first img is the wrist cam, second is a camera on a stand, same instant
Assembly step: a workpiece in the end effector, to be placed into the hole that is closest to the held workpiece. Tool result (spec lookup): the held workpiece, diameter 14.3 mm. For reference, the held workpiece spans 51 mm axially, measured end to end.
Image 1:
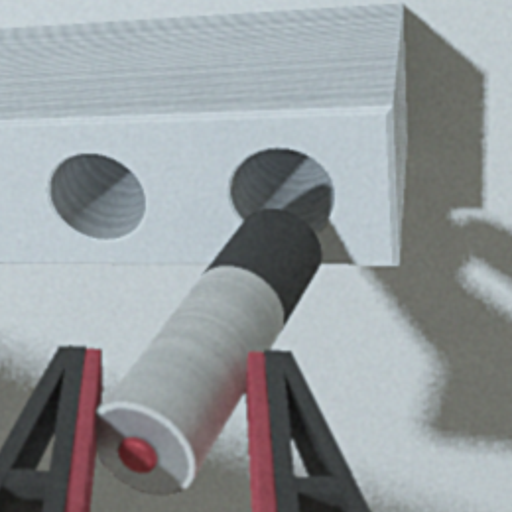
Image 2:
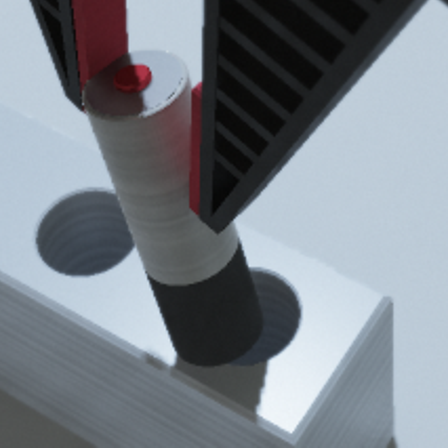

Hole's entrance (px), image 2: x=246, y=315
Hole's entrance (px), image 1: x=281, y=196
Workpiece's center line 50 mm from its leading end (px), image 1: x=139, y=451
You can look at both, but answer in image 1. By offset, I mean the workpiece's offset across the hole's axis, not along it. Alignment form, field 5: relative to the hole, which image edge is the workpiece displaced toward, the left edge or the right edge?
Right edge
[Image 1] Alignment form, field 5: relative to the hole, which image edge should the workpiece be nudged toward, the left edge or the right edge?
Left edge
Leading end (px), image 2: x=218, y=329
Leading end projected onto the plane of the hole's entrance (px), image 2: x=221, y=346
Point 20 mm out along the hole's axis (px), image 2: x=235, y=241
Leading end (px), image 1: x=279, y=246
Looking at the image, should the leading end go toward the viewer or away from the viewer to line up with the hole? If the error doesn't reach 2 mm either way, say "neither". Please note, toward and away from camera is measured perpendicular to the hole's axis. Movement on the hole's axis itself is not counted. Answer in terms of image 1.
Toward
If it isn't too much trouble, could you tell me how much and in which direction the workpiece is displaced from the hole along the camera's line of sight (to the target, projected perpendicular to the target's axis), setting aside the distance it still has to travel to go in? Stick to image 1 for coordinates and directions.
6 mm away from the camera
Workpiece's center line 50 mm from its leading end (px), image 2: x=134, y=82
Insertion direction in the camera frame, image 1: [0.22, -0.52, 0.82]
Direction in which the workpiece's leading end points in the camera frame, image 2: [0.15, 0.81, 0.57]
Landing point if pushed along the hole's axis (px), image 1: x=283, y=230
